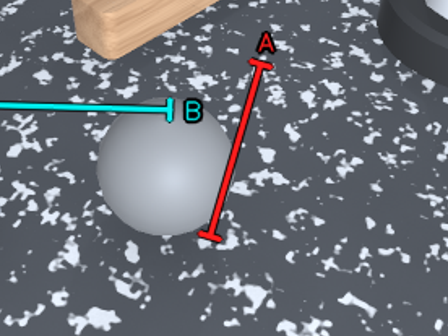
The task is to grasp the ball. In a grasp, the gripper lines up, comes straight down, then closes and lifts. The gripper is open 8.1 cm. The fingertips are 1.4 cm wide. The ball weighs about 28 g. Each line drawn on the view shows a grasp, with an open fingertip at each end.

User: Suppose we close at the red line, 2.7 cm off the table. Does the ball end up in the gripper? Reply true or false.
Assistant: false
